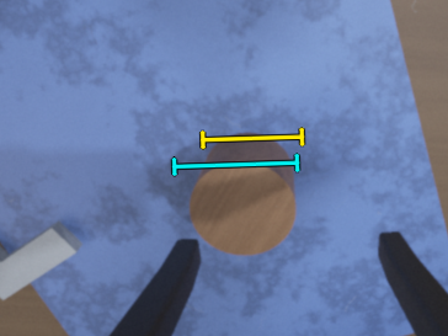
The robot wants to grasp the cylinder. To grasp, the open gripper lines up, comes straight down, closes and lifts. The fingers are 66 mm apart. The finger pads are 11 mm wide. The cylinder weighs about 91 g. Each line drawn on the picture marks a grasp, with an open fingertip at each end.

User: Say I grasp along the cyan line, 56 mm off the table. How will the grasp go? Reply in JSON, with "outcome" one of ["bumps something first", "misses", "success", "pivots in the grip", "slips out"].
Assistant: {"outcome": "misses"}
